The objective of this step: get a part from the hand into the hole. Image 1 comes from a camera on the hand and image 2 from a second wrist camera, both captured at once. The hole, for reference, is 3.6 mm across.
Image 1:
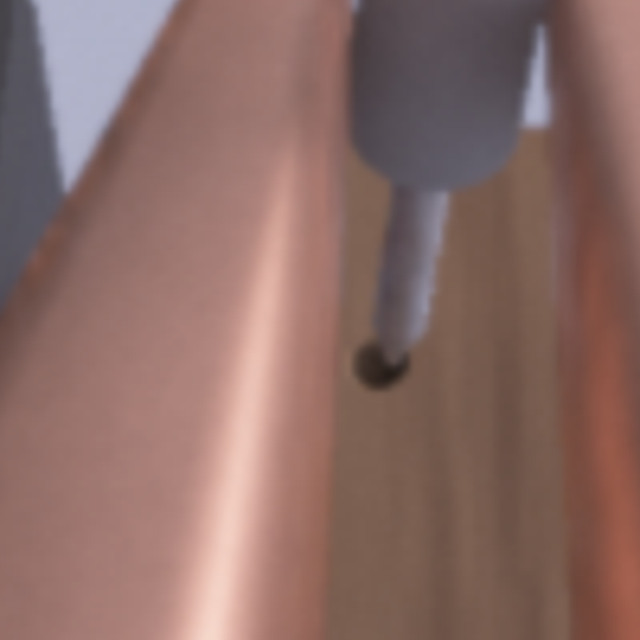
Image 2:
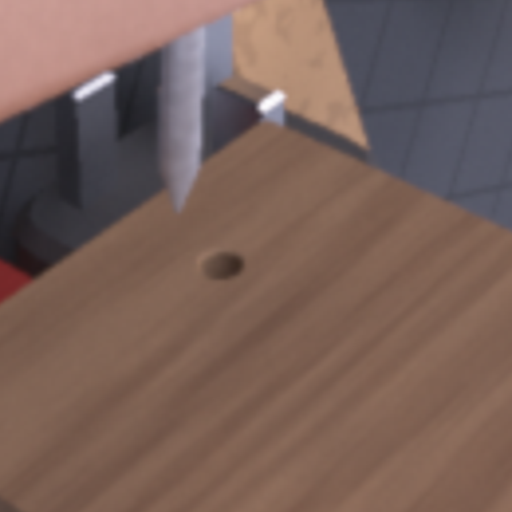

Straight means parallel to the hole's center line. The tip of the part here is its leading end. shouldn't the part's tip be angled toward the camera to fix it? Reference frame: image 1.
yes

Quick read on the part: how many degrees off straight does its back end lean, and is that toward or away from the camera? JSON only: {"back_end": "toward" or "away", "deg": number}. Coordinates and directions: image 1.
{"back_end": "toward", "deg": 2}

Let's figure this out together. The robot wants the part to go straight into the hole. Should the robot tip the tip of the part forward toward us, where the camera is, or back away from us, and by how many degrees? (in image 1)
Forward toward us, 2 degrees.

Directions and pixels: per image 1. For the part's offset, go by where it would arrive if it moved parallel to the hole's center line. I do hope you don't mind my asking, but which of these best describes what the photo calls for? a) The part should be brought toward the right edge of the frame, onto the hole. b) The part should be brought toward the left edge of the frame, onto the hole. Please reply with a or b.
b

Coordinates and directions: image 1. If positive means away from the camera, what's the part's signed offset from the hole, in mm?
-6.2 mm

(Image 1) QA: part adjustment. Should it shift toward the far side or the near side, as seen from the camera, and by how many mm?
Far side, 6.2 mm

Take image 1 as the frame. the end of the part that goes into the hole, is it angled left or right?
left

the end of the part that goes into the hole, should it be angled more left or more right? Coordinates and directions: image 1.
right

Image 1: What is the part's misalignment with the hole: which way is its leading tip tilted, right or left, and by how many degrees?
Left, 5 degrees
